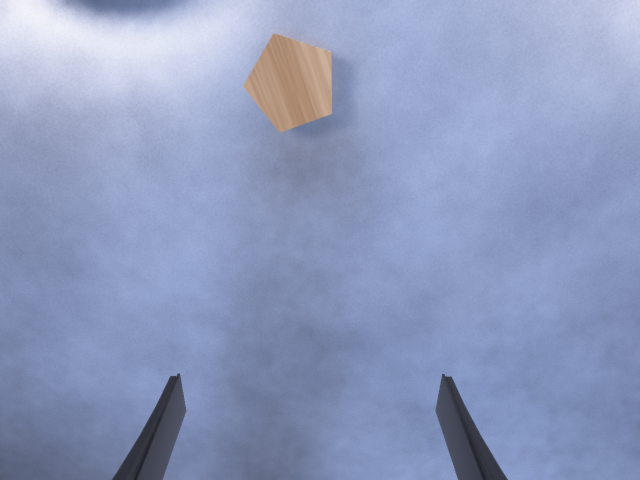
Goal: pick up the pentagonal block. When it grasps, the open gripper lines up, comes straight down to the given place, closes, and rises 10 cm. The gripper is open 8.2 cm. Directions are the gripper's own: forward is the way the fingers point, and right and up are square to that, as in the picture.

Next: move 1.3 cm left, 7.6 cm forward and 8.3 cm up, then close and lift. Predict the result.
The fingers miss it, and close on air.
